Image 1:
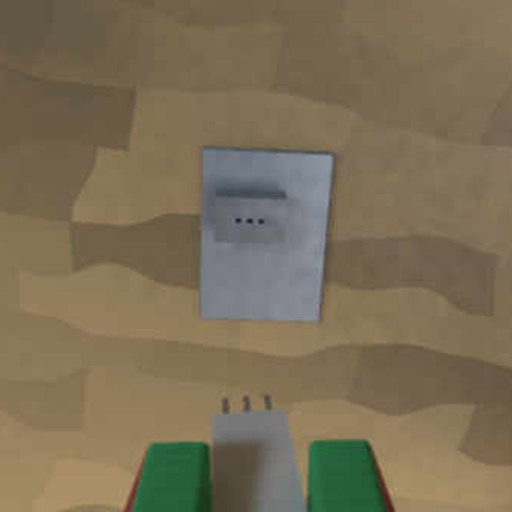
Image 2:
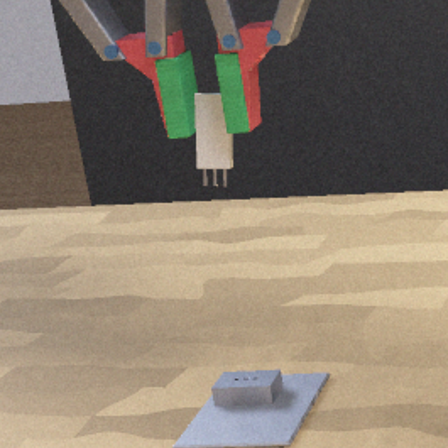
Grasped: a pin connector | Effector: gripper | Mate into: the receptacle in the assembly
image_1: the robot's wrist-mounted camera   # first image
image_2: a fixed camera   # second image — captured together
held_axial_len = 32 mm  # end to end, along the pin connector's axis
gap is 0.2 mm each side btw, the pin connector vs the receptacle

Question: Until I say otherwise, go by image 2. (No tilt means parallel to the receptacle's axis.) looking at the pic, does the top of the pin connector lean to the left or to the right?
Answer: right
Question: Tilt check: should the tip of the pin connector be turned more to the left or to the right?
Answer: right
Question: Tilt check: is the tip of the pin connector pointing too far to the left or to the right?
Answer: left
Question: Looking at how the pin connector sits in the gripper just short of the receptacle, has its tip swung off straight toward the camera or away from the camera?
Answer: Its tip has swung 6° toward the camera.
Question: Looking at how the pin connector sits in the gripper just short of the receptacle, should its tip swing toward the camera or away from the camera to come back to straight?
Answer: Its tip should swing 6° away from the camera.
